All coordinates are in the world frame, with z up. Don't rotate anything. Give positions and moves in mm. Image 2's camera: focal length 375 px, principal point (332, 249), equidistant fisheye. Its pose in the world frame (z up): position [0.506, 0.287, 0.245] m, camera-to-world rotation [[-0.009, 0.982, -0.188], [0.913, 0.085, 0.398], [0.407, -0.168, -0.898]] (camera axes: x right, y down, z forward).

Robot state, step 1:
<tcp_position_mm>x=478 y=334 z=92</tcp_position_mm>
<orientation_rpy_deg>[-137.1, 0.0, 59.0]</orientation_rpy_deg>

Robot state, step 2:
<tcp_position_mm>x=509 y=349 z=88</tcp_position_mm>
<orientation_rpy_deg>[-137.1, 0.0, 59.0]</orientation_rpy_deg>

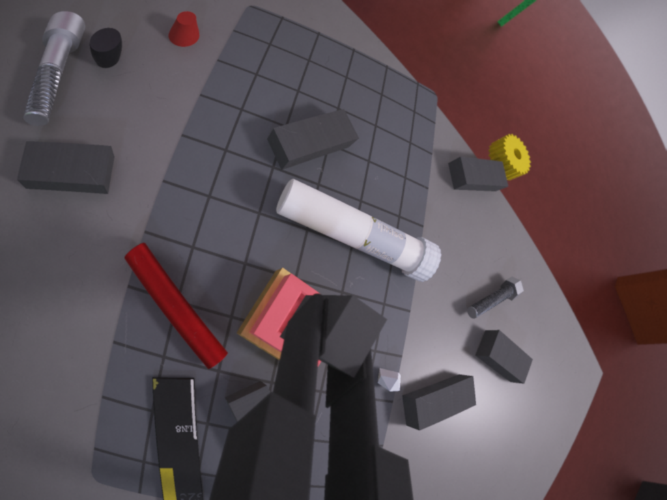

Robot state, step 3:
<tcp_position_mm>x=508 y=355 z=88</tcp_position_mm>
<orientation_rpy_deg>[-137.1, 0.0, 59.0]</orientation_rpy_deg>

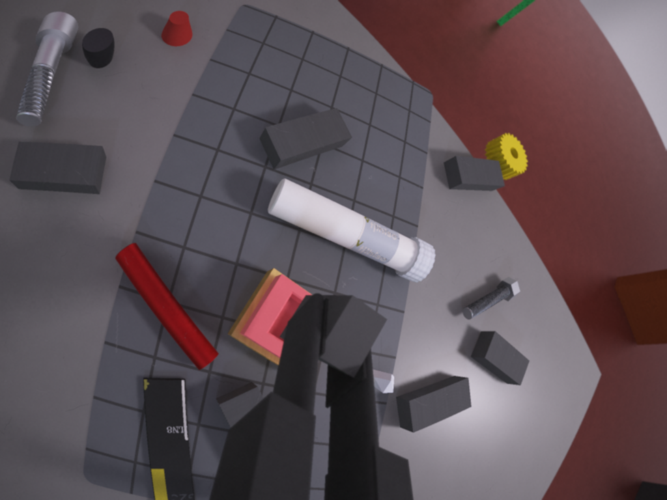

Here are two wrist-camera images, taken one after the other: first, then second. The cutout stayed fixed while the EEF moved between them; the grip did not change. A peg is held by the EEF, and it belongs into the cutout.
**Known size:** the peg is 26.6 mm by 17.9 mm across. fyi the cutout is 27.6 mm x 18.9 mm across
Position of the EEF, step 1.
x=478 y=334 z=92
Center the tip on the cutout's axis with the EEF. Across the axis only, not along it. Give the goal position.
x=506 y=356 z=88
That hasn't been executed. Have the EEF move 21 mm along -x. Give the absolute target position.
x=487 y=355 z=88
